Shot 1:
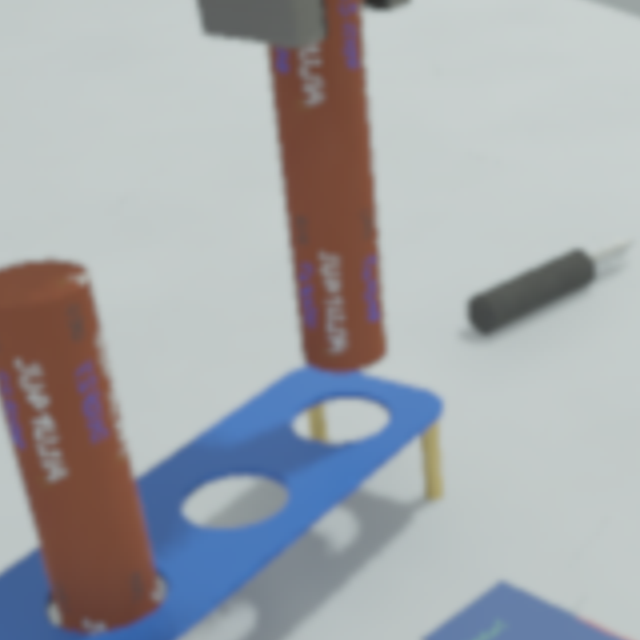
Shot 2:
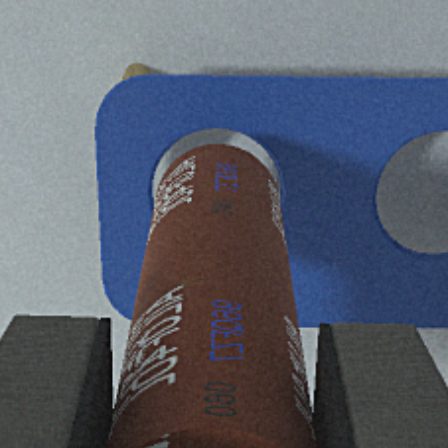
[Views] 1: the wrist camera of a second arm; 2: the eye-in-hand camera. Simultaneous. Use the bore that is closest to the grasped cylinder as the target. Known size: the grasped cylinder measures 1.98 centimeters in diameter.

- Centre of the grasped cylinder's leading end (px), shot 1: [345, 352]
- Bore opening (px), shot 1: [340, 415]
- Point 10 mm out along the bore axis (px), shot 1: [336, 378]
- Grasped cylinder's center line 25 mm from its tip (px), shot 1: [335, 250]
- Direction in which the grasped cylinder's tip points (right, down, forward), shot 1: [0.01, 0.82, 0.57]
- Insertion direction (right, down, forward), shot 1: [0.03, 0.83, 0.56]
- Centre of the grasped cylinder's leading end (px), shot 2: [217, 205]
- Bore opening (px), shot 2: [216, 194]
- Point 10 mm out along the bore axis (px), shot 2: [216, 212]
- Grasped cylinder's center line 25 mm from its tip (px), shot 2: [216, 257]
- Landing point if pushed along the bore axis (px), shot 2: [218, 174]
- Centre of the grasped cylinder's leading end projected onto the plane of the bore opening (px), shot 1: [352, 419]

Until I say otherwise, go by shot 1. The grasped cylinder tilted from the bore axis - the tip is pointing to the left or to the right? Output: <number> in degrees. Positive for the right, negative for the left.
-1

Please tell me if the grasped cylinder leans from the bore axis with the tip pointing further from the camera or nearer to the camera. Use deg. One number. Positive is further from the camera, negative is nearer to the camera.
+1

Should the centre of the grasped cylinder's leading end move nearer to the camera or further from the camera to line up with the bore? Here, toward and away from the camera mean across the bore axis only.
Further

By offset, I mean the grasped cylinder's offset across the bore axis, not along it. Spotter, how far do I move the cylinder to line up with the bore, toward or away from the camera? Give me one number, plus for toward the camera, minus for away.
-2 mm
